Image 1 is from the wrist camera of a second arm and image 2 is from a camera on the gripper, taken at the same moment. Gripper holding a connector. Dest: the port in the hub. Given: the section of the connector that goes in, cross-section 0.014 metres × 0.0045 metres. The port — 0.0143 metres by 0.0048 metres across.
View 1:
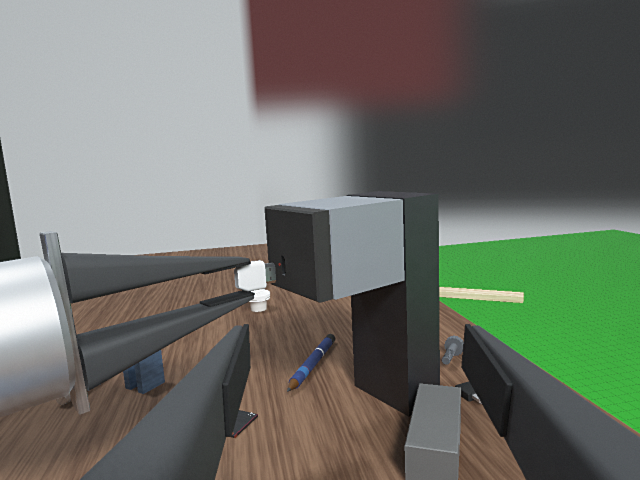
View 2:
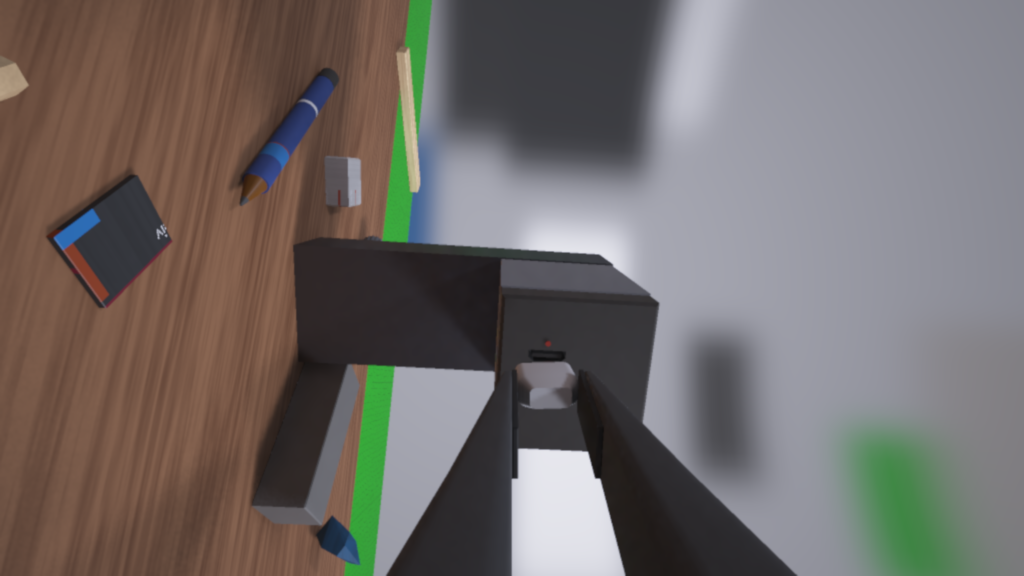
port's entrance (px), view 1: (283,265)
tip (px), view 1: (274,272)
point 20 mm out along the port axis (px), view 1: (258,270)
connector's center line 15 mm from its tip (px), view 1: (254,275)
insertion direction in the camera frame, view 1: [0.81, -0.15, 0.57]
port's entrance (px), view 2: (546,356)
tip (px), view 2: (539,367)
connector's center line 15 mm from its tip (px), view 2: (545,382)
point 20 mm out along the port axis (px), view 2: (552,378)
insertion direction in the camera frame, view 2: [-0.02, -0.22, 0.97]
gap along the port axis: 8.3 mm
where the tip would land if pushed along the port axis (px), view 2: (537,358)
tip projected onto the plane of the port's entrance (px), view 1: (284,270)
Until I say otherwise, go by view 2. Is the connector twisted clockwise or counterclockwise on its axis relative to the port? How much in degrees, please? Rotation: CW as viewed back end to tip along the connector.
4° counterclockwise
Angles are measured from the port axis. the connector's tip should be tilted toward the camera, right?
yes
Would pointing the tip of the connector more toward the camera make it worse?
No
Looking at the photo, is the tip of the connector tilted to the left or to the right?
To the left.
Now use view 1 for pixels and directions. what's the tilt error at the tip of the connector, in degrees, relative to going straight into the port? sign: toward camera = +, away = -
+3°
